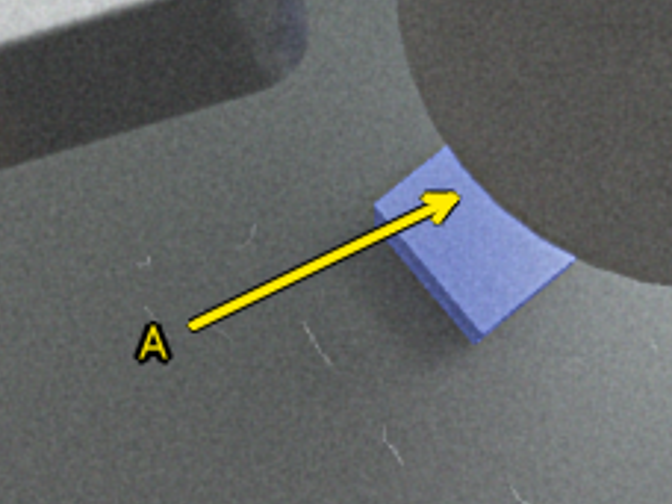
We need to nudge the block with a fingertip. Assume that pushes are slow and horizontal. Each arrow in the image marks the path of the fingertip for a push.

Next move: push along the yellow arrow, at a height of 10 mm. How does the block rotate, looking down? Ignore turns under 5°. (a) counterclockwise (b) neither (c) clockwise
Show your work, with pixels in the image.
The push goes from (193, 325) to (452, 198).
In the image, it goes mostly right.
The center of mass is at (475, 237).
The push's line passes above the center of mass.
Pushing right, above the center of mass, turns it clockwise.
Answer: c
